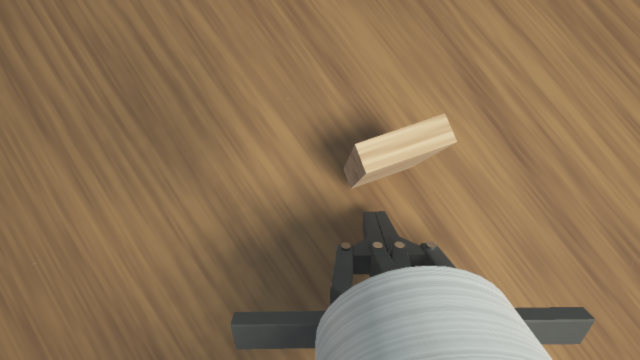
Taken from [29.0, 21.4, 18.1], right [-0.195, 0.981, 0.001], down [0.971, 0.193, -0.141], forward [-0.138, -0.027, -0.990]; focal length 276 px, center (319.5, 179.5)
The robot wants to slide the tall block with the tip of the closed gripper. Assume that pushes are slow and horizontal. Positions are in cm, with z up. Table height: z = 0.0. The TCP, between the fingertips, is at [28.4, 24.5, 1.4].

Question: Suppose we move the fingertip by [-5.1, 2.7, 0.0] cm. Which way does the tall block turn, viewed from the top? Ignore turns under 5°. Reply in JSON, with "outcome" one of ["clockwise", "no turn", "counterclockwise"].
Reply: {"outcome": "counterclockwise"}

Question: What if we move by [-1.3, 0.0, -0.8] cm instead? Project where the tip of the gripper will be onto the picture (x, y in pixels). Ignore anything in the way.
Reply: [374, 199]
